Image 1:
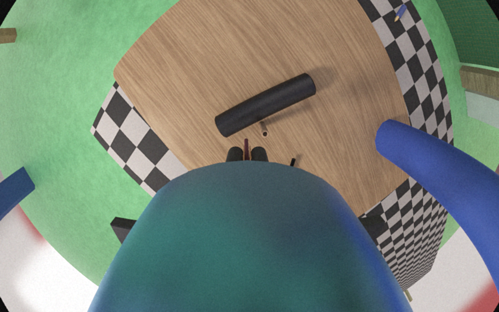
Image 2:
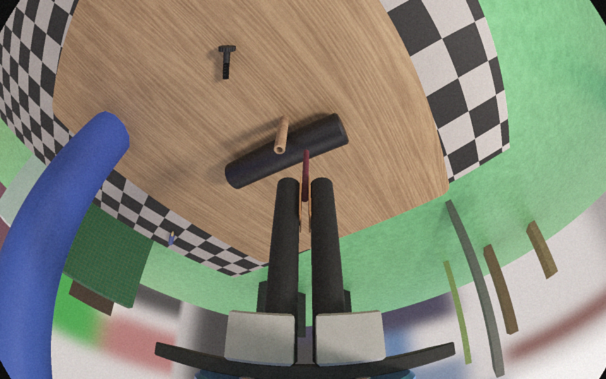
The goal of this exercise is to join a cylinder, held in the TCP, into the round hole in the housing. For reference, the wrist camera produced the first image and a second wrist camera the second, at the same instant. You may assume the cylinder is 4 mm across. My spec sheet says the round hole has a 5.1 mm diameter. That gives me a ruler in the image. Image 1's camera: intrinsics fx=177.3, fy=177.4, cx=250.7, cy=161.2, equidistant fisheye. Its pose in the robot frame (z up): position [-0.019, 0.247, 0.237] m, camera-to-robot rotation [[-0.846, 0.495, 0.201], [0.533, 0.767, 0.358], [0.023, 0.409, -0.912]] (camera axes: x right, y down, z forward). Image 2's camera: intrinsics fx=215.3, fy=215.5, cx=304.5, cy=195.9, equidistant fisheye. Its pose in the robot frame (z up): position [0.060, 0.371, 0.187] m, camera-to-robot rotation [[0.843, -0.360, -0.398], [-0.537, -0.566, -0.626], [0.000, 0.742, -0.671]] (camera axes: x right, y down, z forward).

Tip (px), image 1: [246, 140]
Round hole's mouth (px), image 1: [265, 134]
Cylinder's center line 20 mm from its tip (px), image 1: [246, 148]
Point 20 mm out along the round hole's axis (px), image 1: [267, 139]
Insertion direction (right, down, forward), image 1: [-0.02, -0.41, 0.91]
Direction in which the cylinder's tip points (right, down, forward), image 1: [-0.04, -0.49, 0.87]
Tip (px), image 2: [306, 151]
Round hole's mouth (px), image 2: [279, 149]
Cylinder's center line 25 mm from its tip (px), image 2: [305, 172]
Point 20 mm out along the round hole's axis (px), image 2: [276, 166]
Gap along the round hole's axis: 8 mm
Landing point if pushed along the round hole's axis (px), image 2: [306, 145]
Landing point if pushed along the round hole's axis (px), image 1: [246, 137]
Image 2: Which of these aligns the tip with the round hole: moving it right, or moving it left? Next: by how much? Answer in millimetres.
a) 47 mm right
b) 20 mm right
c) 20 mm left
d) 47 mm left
c
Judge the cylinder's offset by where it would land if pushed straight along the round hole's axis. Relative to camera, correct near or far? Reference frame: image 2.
Far
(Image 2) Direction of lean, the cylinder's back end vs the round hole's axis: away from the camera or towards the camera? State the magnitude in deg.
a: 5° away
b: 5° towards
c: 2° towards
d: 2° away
b
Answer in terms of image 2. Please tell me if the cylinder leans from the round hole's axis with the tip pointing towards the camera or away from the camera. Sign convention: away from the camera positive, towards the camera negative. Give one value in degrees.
5
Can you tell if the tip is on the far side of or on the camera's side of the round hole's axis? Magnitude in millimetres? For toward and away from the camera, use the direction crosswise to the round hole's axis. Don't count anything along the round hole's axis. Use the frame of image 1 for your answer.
0 mm
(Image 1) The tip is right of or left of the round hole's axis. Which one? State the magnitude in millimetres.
21 mm left
